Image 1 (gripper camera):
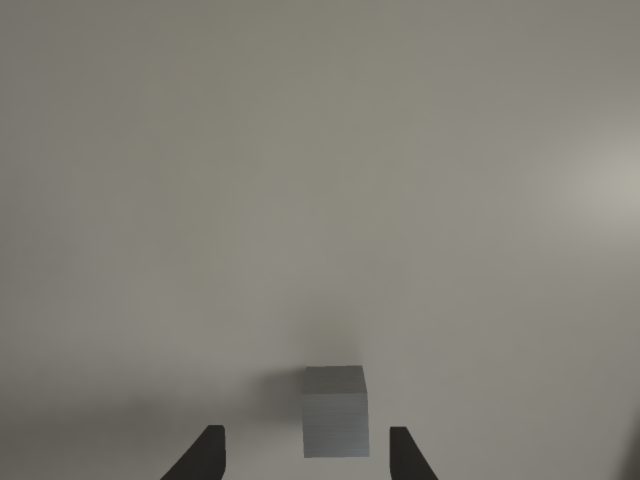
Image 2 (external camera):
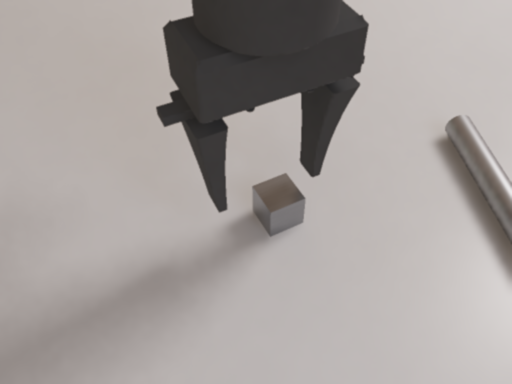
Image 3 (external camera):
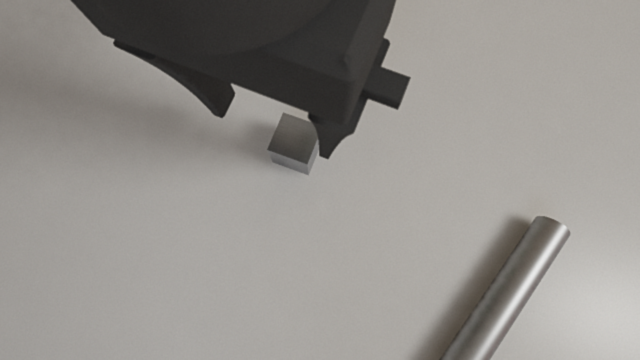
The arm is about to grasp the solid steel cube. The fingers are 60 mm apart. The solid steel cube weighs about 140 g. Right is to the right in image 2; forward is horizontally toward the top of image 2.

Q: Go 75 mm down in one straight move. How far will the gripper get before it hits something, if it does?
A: About 40 mm
